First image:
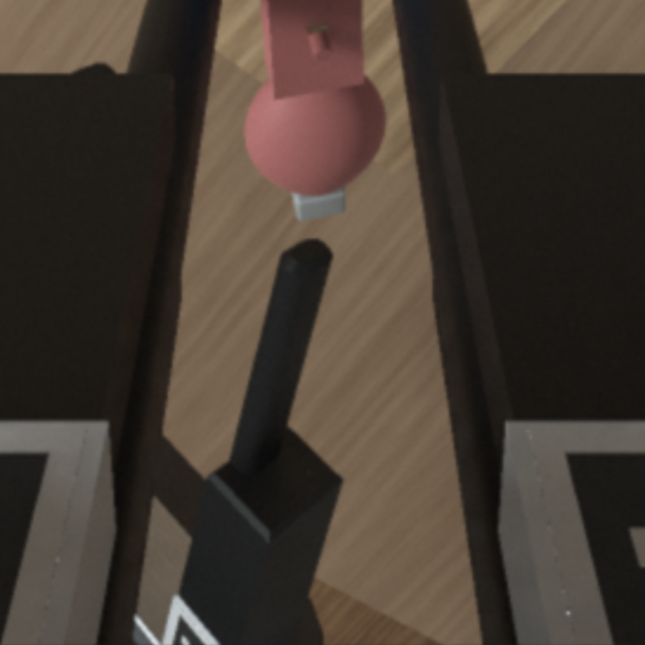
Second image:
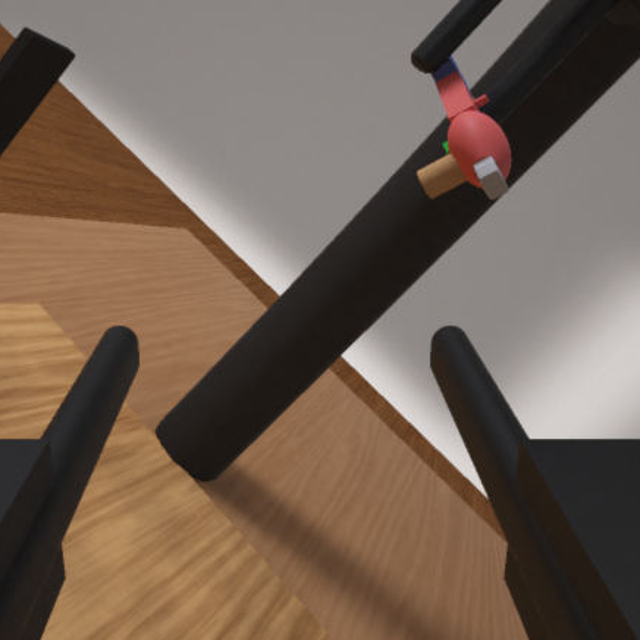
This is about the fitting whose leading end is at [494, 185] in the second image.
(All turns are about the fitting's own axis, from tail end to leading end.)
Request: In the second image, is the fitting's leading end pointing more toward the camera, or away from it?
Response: toward
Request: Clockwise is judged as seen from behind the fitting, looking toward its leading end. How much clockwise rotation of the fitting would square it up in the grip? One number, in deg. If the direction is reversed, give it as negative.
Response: 12
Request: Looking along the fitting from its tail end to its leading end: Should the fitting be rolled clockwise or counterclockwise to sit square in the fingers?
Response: clockwise
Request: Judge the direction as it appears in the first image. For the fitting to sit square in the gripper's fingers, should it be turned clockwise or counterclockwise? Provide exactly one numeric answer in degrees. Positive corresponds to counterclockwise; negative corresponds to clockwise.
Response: -12
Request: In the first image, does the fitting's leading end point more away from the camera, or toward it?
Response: away
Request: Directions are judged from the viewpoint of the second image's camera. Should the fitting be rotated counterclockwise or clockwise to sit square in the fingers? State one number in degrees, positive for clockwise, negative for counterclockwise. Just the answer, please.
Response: -12
